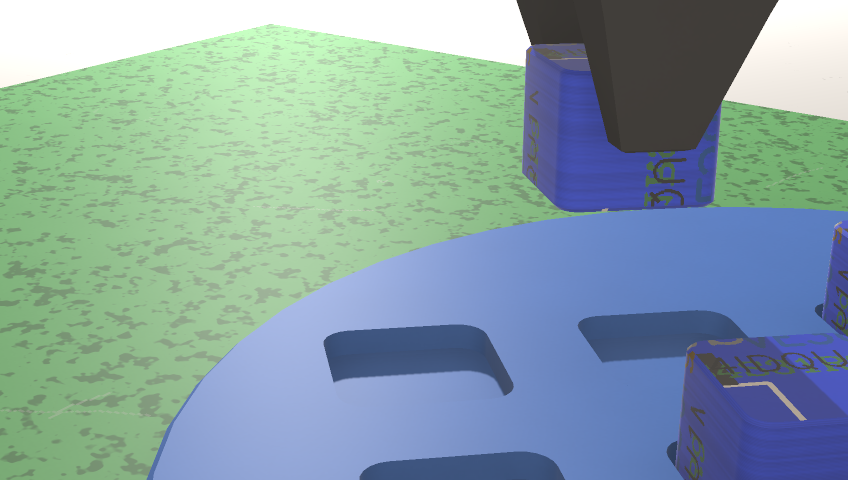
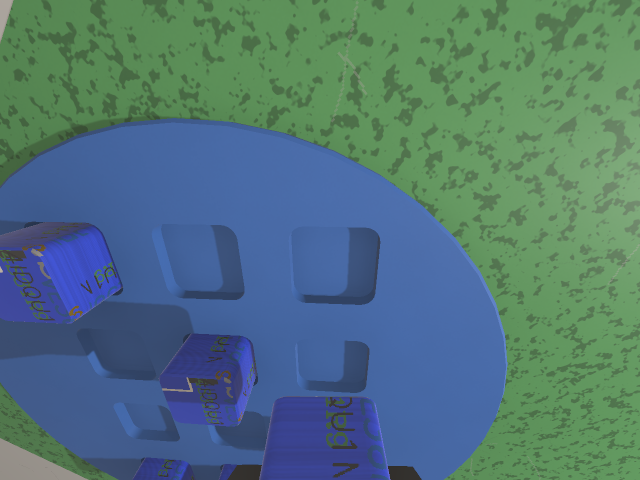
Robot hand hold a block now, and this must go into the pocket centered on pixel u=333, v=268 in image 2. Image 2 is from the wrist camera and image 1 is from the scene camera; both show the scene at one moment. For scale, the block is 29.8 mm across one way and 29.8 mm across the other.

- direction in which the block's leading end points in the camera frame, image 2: [0.01, -0.39, 0.92]
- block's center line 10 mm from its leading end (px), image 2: (324, 467)
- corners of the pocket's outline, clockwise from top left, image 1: (320, 332), (480, 322), (520, 396), (340, 409)
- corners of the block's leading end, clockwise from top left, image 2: (274, 396), (373, 396), (367, 454), (281, 453)

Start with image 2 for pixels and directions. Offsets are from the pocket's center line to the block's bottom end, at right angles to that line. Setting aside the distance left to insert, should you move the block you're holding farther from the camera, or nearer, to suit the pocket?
Nearer

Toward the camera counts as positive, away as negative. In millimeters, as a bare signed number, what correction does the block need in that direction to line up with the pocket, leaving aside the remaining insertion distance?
36.8
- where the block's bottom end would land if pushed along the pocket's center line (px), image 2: (328, 341)
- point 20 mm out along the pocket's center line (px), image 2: (332, 300)
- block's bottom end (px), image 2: (324, 427)
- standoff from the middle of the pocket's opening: 34.3 mm

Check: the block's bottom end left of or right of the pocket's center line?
left

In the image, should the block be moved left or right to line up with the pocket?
Right
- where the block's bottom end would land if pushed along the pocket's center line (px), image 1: (602, 354)

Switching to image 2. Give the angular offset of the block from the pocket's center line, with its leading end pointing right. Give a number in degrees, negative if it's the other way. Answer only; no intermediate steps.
-3

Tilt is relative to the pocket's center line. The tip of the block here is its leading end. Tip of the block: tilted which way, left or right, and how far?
3° to the left
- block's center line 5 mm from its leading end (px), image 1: (615, 162)

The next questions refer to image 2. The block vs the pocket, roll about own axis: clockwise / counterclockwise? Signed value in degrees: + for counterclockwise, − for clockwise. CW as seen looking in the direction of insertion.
0
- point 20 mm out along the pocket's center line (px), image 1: (417, 266)
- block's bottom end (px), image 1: (614, 188)
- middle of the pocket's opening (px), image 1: (415, 363)
